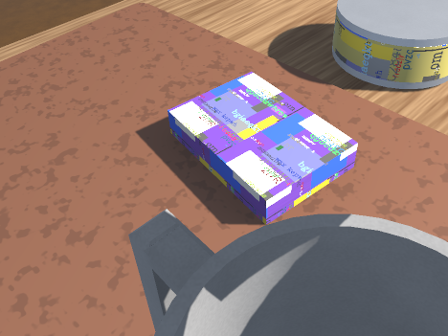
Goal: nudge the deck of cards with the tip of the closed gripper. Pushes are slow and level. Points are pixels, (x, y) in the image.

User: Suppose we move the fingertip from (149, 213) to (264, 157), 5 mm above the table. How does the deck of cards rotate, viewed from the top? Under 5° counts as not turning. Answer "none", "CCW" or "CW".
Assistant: CCW
